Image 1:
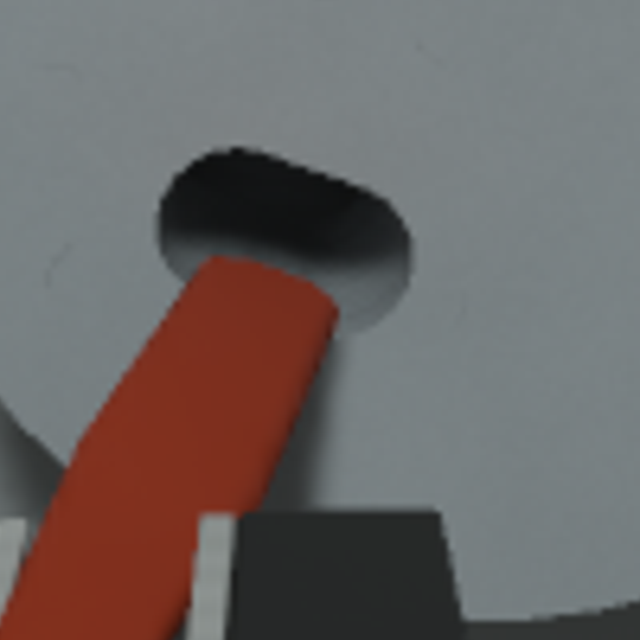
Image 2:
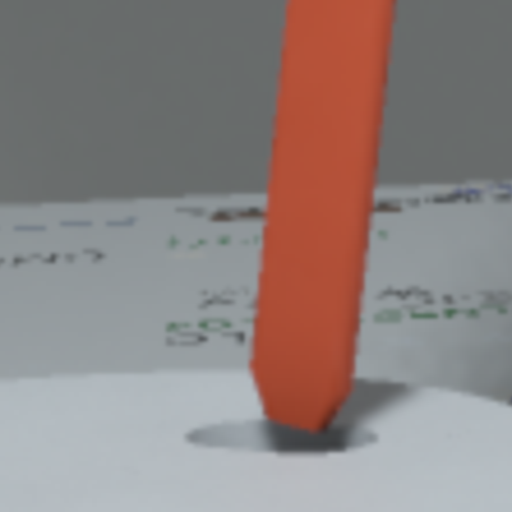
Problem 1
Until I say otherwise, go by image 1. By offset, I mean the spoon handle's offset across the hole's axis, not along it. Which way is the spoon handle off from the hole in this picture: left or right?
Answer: left

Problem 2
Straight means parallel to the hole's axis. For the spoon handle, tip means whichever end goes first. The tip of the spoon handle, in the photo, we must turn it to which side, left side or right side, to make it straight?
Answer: left

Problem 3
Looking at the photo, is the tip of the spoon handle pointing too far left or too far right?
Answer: It's pointing too far right.

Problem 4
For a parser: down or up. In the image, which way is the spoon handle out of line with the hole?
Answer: down
